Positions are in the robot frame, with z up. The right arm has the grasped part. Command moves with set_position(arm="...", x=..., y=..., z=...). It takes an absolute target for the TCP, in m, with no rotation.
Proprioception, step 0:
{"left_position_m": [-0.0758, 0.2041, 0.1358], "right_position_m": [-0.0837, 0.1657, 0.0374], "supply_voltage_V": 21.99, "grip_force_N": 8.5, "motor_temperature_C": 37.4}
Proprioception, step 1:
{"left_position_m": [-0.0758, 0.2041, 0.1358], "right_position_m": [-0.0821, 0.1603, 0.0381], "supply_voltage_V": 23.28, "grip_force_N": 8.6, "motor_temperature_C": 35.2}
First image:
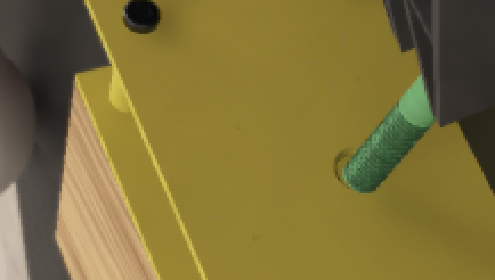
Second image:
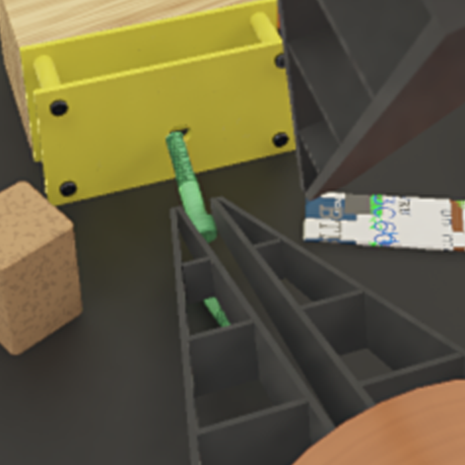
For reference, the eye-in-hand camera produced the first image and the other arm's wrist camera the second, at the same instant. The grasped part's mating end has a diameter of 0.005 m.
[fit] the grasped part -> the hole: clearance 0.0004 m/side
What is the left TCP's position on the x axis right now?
-0.0758 m
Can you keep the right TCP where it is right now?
set_position(arm="right", x=-0.0821, y=0.1603, z=0.0381)
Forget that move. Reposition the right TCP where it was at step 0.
set_position(arm="right", x=-0.0837, y=0.1657, z=0.0374)
